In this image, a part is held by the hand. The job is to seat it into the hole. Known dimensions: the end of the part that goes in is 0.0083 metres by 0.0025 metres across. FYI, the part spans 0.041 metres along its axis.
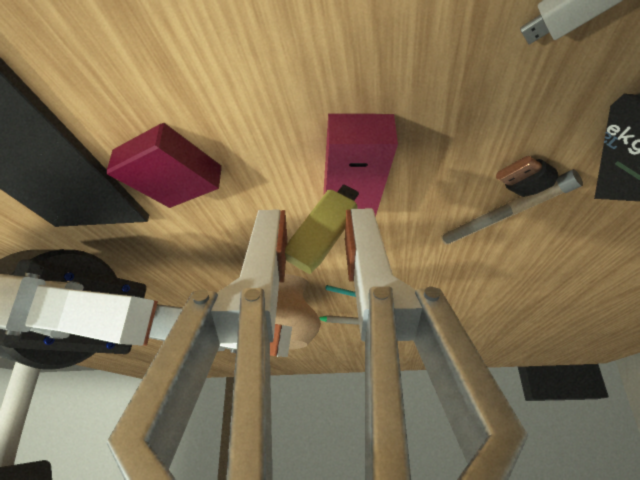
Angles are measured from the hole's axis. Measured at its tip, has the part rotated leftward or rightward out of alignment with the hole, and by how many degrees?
Rightward, 32°
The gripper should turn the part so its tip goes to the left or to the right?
So the tip goes to the left.
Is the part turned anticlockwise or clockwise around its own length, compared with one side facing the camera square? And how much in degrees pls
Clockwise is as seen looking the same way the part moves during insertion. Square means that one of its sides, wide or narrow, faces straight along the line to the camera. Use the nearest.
16 degrees anticlockwise
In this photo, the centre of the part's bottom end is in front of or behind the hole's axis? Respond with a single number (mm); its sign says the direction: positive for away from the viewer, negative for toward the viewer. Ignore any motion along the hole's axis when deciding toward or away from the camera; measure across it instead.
-6.0
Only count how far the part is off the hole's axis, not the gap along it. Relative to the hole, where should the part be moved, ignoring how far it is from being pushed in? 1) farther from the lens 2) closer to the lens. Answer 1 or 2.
1
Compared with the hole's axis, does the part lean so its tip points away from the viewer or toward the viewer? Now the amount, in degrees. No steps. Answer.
7 degrees away
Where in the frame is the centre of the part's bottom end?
[351, 189]
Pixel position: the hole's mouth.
[358, 164]
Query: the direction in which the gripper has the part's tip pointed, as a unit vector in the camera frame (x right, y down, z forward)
[0.53, -0.74, 0.41]
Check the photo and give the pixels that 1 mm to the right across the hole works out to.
2.2
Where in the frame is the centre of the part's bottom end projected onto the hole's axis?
[360, 196]
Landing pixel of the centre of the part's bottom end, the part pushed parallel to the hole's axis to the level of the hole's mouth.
[349, 157]
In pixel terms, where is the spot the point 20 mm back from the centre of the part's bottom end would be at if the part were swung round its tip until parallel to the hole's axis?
[353, 231]
